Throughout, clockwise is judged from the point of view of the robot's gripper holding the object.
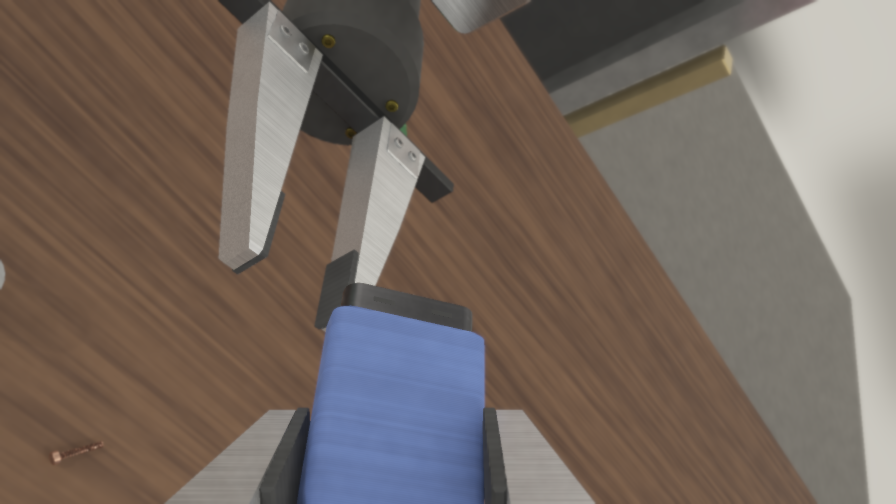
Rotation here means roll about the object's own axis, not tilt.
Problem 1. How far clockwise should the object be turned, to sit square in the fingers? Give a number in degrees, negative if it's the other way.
-20
